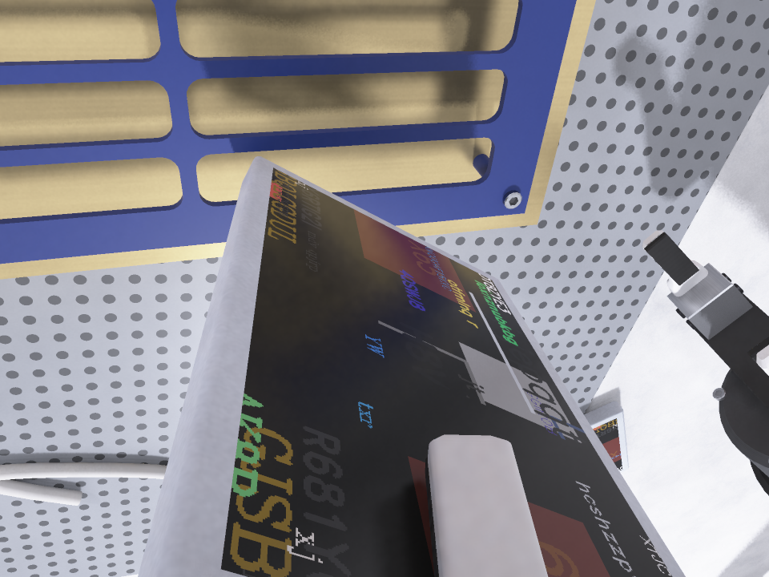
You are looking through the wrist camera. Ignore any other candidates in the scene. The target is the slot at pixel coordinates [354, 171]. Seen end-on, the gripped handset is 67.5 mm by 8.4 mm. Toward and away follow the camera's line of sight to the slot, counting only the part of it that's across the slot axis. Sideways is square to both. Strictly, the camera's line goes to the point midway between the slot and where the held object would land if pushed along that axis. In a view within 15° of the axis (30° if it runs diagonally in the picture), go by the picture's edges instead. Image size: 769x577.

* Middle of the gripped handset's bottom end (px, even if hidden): (378, 234)
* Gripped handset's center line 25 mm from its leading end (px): (391, 280)
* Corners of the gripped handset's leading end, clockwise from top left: (259, 160), (492, 280), (480, 298), (248, 182)
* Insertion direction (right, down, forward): [-0.27, -0.61, 0.74]
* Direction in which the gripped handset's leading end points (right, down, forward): [-0.12, -0.45, 0.88]
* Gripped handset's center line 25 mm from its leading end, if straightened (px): (409, 299)
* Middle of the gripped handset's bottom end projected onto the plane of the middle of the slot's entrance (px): (367, 211)
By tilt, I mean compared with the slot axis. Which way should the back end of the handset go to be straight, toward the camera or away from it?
Away from the camera, by 14.8°.
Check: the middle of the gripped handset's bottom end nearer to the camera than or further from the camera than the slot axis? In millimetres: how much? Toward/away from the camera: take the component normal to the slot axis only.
Further, 12.3 mm
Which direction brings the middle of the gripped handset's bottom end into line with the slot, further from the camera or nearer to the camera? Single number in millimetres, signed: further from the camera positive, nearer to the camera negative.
-12.3
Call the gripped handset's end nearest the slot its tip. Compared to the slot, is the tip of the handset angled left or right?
Right.
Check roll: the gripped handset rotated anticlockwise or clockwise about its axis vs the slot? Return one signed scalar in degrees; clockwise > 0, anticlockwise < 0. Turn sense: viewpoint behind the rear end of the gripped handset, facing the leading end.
28.9
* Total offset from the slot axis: 12.4 mm
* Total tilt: 15.2 deg
